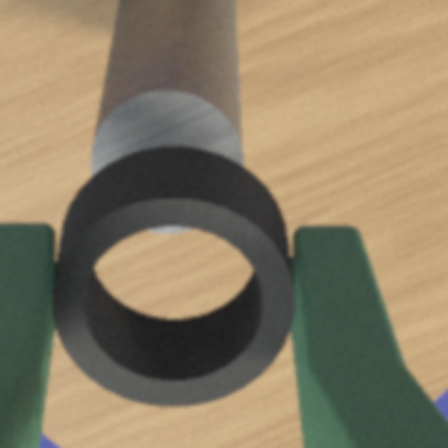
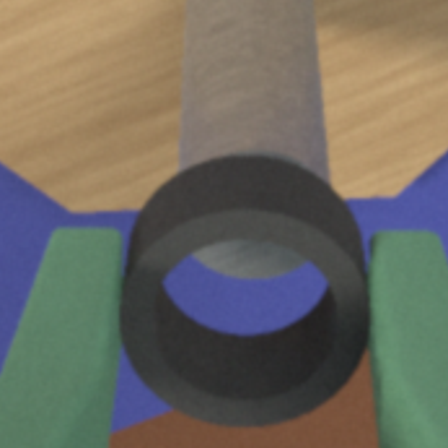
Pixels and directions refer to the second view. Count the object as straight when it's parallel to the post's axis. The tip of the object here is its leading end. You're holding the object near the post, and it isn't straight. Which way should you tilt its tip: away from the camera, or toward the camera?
toward
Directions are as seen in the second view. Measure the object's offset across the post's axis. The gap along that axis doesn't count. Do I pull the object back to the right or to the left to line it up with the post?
right
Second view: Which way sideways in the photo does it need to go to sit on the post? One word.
right
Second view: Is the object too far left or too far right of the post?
left
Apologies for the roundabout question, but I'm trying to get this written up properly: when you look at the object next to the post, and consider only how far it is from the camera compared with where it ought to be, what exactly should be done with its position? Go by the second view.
Move it farther from the camera
